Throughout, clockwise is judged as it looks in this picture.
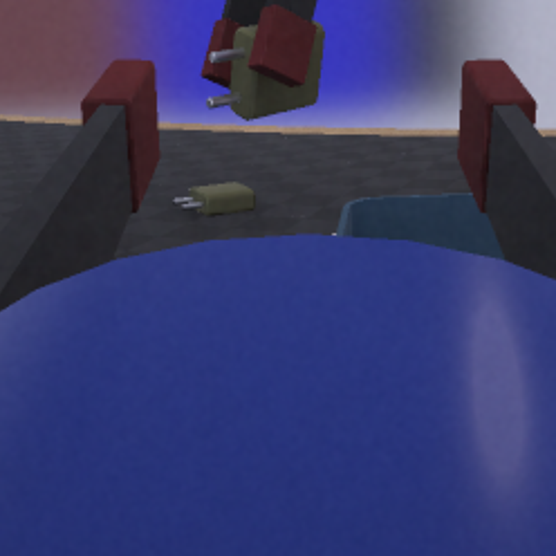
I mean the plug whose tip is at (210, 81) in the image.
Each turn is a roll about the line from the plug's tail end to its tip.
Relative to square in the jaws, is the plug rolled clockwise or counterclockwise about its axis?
Clockwise
